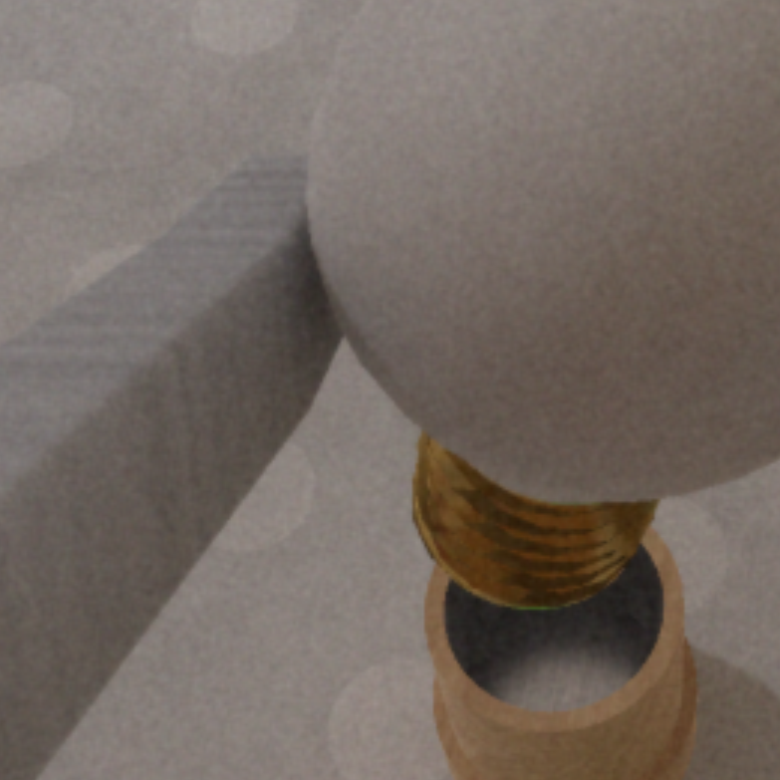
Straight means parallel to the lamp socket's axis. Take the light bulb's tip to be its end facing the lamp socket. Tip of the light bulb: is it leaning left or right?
Left.
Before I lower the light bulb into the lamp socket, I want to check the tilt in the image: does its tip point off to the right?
No
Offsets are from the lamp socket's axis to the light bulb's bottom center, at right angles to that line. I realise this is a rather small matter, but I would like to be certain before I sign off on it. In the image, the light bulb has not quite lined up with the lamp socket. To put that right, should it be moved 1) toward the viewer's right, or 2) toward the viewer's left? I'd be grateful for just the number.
1
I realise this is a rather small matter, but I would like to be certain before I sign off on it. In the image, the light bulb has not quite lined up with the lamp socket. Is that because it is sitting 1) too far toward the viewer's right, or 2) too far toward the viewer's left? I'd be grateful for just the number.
2
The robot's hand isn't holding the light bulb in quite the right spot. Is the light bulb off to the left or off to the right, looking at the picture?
It's off to the left.
